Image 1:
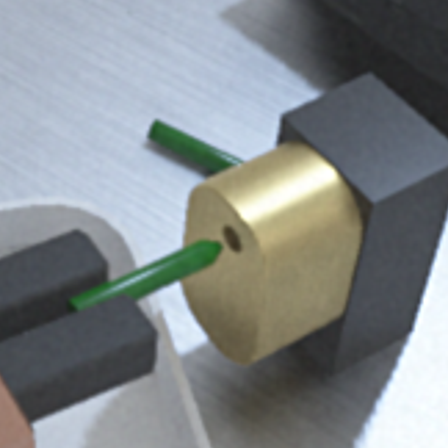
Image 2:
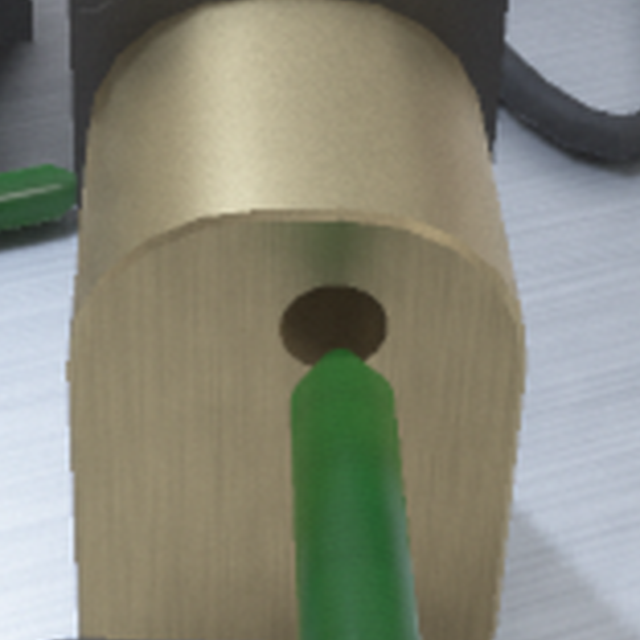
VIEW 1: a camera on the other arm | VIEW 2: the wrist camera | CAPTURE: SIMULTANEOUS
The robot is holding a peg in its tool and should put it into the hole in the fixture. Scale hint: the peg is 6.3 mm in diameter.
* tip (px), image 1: (220, 245)
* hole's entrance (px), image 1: (232, 239)
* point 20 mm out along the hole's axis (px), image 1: (156, 276)
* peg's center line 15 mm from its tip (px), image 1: (163, 272)
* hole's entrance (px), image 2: (333, 327)
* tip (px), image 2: (339, 362)
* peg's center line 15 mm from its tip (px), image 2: (351, 540)
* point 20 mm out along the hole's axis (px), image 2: (352, 566)
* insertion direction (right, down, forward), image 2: [-0.07, -0.52, 0.85]
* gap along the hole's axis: 3.3 mm
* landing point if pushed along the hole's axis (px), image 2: (336, 328)
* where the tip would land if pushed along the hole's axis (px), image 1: (232, 239)

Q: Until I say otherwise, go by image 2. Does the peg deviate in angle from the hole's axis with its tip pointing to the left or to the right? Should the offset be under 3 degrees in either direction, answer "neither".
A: neither
